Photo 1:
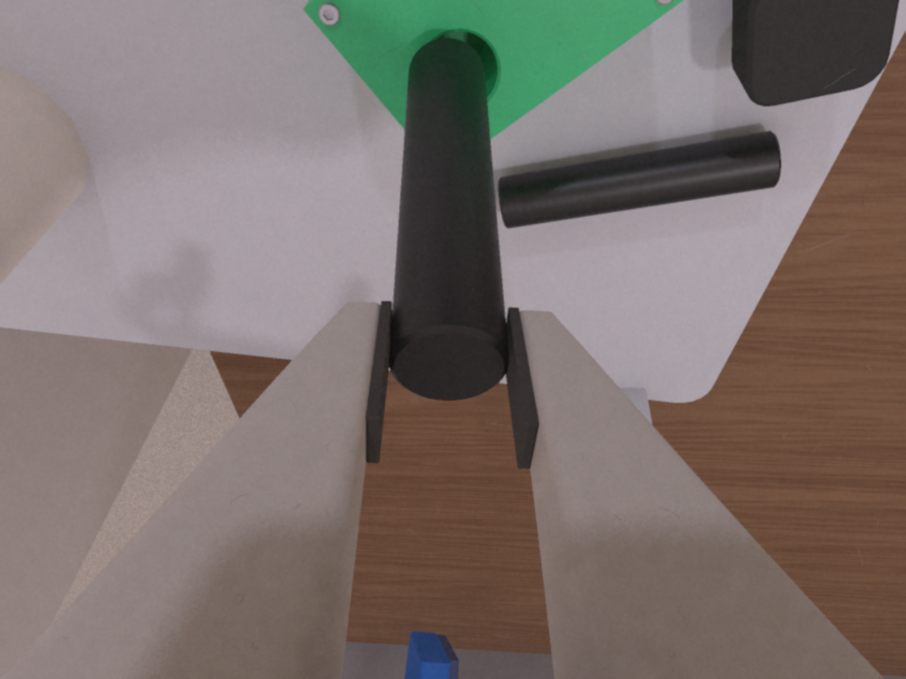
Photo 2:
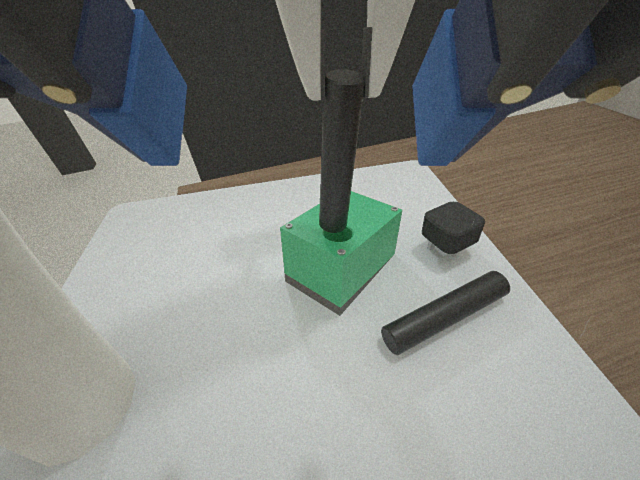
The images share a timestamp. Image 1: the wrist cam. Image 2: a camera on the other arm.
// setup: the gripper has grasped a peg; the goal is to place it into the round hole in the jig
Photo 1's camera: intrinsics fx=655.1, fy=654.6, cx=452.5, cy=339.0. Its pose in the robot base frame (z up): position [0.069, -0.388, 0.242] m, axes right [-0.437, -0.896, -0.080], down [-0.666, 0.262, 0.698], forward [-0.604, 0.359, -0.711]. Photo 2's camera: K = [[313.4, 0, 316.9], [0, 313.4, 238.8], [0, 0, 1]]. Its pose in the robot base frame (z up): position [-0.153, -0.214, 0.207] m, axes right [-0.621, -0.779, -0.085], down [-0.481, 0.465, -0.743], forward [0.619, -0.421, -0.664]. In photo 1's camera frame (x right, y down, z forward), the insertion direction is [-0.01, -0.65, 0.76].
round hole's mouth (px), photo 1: (459, 73)
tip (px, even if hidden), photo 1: (446, 74)
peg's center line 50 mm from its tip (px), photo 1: (447, 172)
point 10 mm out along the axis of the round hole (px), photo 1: (460, 84)
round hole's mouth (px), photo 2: (338, 232)
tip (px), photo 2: (332, 224)
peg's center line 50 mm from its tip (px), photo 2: (337, 171)
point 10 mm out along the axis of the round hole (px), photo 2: (338, 222)
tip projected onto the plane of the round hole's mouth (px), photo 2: (332, 231)
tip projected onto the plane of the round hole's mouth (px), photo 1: (446, 65)

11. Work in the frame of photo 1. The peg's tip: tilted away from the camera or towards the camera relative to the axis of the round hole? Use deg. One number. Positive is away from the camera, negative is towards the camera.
-9

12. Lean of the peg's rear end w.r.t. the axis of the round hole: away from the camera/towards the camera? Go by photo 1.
away

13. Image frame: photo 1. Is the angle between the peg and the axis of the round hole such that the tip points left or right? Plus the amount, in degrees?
right, 1 degree

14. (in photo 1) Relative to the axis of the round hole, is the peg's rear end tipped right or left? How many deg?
left, 1 degree

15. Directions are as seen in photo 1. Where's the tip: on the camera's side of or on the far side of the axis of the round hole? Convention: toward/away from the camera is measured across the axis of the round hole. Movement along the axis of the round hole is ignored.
camera's side

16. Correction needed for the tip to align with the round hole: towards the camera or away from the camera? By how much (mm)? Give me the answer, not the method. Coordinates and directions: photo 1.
away, 2.3 mm

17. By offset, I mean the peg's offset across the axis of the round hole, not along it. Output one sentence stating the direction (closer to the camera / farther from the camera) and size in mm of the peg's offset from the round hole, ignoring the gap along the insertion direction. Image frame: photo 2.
The peg is 1.0 mm farther from the camera.

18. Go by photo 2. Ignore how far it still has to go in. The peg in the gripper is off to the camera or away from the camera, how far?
Away from the camera, 1.0 mm.
